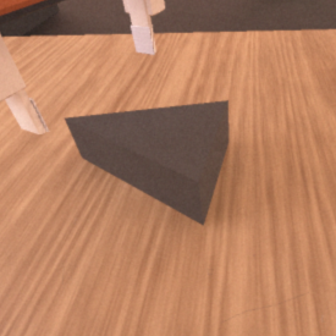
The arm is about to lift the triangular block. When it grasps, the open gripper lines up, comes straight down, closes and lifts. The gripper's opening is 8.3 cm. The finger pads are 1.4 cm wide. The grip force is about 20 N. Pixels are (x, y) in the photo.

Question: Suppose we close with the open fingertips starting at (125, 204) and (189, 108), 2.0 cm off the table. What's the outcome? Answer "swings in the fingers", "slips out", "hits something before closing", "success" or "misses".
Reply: success
